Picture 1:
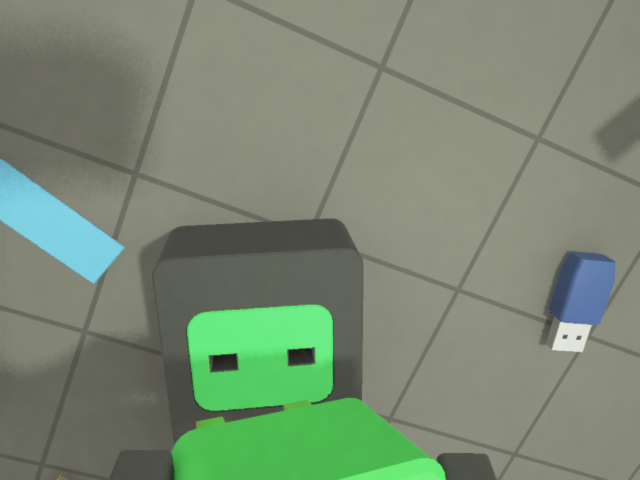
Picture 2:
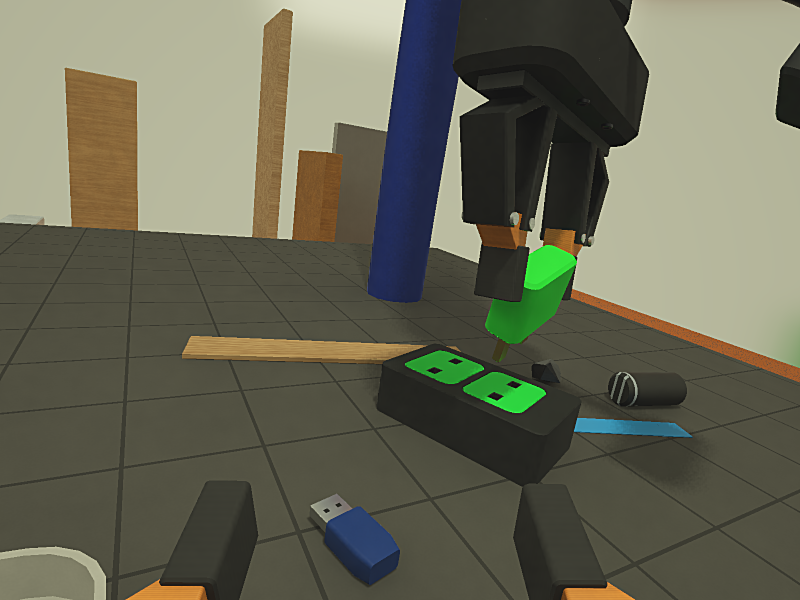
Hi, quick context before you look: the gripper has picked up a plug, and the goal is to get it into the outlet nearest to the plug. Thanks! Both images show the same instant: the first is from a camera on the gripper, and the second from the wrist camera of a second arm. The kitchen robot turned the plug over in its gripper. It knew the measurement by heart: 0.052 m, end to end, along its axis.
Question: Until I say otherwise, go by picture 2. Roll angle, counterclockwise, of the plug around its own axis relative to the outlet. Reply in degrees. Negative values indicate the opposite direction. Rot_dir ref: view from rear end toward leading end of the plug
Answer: -2

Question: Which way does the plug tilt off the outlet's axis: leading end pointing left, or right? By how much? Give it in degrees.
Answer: 7° left

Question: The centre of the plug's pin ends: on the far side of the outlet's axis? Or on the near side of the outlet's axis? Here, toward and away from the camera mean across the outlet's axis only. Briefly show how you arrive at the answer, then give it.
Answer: Picture 2: leading end at (509, 349), outlet at (505, 390)
Picture 1: leading end at (253, 417), outlet at (262, 359)
Let g be the gap along the axis, d the offset away from picture 2's camera, and s the offset to the right in picture 2
s ≈ -1.9 mm
In picture 2 it looks 20.7 mm out along the axis: 0.92 g + 0.39 d = 20.7
In picture 1 it looks -2.8 mm across the axis (right is positive): -0.92 d - 0.38 s = -2.8
Solving: g = 20.9 mm, d = 3.8 mm
Final answer: Far side

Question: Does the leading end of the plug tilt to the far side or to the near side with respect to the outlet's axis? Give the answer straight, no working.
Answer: Far side
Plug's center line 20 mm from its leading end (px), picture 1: (277, 452)
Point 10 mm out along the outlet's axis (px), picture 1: (263, 380)
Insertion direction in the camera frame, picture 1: [-0.12, -0.34, 0.93]
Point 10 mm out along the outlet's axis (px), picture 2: (508, 372)
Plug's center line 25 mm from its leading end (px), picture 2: (524, 310)
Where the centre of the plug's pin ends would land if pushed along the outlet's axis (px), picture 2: (501, 386)
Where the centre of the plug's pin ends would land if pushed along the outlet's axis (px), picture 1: (253, 370)
